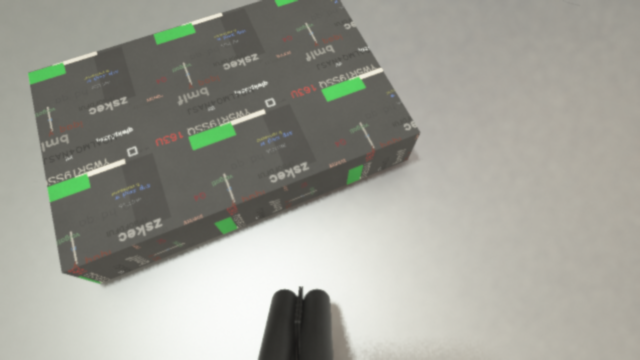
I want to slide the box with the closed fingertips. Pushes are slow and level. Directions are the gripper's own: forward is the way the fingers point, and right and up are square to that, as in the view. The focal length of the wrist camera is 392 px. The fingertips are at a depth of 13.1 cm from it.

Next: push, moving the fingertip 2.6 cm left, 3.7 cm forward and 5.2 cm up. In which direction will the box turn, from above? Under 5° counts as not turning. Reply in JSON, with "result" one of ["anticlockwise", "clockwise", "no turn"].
{"result": "no turn"}

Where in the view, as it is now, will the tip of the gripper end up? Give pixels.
(237, 140)

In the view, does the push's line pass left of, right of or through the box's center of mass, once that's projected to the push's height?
Through it
